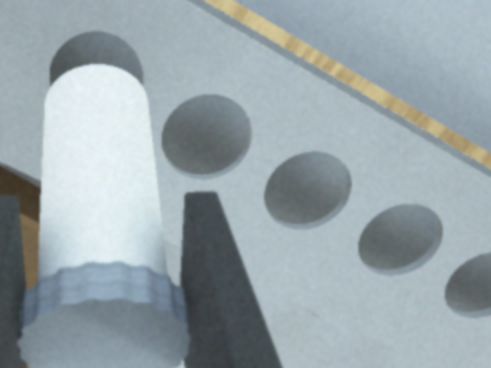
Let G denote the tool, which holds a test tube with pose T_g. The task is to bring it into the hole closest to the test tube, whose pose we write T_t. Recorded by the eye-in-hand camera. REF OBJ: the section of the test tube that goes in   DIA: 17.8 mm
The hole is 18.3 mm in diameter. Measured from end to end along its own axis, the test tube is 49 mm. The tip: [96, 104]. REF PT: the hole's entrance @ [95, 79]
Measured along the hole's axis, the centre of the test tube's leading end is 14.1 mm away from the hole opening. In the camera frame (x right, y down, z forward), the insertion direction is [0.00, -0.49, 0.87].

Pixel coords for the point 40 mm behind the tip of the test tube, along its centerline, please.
[103, 292]

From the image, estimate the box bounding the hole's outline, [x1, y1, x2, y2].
[48, 31, 142, 124]

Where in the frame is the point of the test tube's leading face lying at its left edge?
[50, 105]

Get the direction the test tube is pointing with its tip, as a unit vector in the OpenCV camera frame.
[-0.02, -0.77, 0.64]

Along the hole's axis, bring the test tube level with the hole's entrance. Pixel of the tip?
[96, 81]

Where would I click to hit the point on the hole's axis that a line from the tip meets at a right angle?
[95, 102]

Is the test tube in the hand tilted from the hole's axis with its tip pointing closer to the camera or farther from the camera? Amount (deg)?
closer, 20°
